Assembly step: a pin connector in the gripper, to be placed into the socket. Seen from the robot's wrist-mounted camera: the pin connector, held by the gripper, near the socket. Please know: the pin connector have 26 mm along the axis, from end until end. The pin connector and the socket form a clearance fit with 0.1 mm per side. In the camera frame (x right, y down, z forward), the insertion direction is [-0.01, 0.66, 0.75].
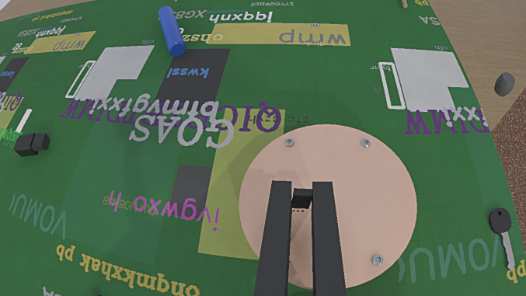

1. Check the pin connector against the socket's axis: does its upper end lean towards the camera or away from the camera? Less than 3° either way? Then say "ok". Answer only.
ok

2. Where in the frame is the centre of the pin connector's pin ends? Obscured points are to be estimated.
(299, 208)

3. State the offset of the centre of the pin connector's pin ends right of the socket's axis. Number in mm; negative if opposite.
1

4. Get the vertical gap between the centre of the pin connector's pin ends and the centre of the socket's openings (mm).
9

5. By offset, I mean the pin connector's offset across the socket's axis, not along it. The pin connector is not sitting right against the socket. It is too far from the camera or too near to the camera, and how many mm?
Too near to the camera, by 2 mm.

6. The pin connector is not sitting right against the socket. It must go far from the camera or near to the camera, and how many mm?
Far from the camera, by 2 mm.

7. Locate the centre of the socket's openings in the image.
(298, 210)

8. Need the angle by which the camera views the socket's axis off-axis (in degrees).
17

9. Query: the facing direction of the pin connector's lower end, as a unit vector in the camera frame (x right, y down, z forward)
[-0.09, 0.65, 0.76]

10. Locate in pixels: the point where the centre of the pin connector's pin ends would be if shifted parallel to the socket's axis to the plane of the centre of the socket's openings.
(299, 214)

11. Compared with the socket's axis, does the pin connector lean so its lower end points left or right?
Left

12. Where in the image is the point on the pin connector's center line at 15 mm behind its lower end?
(301, 199)
